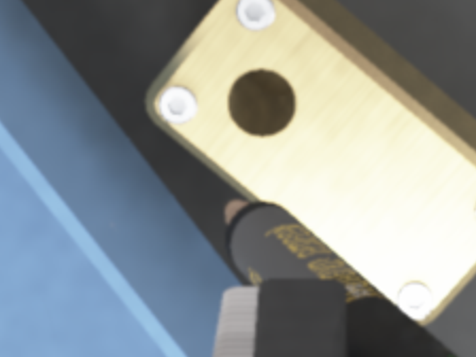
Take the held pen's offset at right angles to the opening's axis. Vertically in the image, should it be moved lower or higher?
Lower
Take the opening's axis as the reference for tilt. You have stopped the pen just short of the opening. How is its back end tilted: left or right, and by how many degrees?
Right, 18°
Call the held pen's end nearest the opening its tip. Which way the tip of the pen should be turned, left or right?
It should be turned to the right.
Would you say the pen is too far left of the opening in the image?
No
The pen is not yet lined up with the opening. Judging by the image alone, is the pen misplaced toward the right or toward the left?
Toward the right
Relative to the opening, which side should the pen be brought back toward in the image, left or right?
Left
